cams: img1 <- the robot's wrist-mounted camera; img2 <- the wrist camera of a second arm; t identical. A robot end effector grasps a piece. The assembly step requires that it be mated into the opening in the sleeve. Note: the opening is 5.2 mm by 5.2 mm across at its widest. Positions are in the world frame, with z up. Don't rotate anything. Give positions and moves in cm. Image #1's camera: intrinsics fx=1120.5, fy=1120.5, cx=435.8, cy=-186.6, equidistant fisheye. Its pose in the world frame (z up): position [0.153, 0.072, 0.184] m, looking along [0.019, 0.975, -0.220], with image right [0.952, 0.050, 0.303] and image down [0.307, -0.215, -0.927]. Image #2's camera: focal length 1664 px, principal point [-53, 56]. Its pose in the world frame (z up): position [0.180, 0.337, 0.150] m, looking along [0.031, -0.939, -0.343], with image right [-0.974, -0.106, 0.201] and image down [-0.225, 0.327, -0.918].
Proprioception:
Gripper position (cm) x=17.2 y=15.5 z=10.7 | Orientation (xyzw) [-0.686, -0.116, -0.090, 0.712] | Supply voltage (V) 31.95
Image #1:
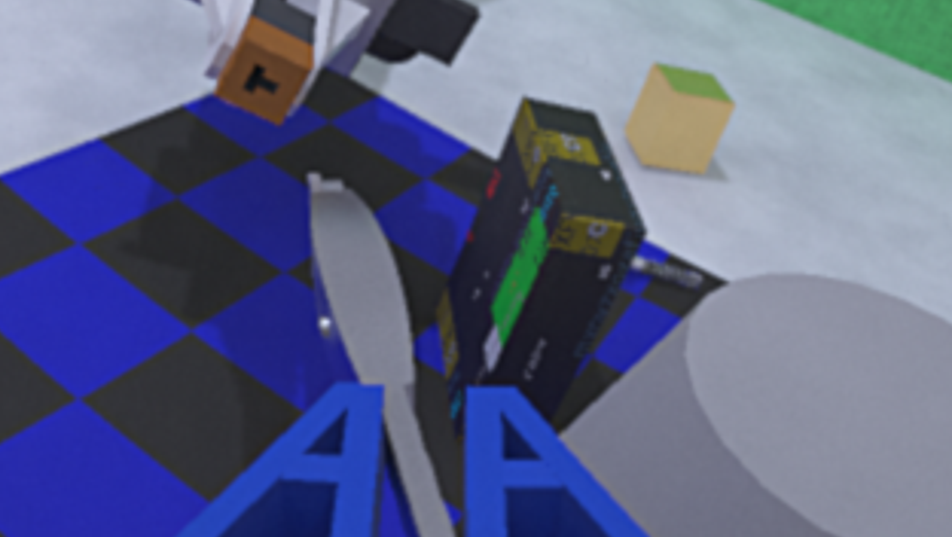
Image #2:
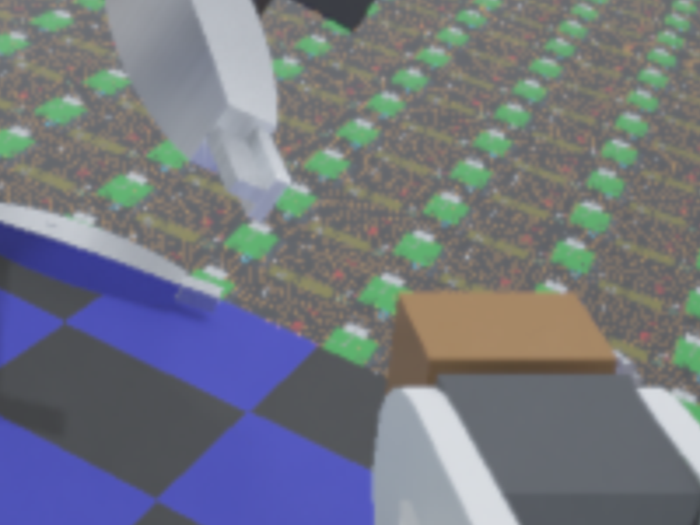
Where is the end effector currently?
x=17.2 y=15.5 z=10.7
